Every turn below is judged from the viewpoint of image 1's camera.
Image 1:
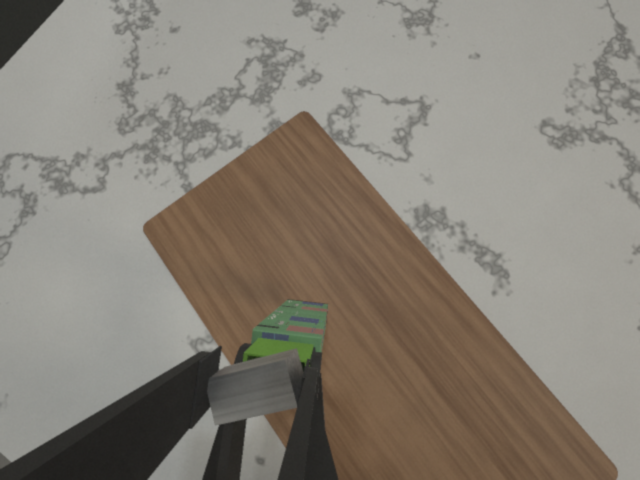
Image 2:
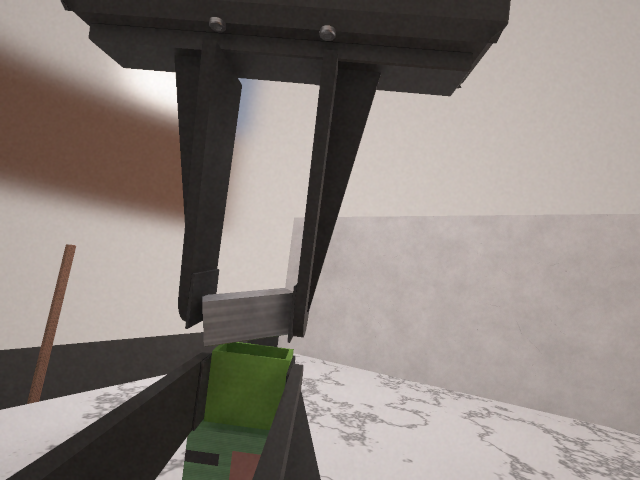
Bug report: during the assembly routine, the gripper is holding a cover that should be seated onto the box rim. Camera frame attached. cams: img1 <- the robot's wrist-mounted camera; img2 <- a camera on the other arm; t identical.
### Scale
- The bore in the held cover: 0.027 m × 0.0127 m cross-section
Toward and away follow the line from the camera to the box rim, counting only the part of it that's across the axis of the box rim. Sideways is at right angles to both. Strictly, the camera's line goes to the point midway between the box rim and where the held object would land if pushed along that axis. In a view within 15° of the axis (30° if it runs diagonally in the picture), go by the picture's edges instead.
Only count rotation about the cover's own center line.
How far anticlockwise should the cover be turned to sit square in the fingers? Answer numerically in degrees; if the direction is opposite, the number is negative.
-24
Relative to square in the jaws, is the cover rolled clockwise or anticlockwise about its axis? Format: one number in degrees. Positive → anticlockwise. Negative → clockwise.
24
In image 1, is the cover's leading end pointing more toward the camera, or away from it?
away
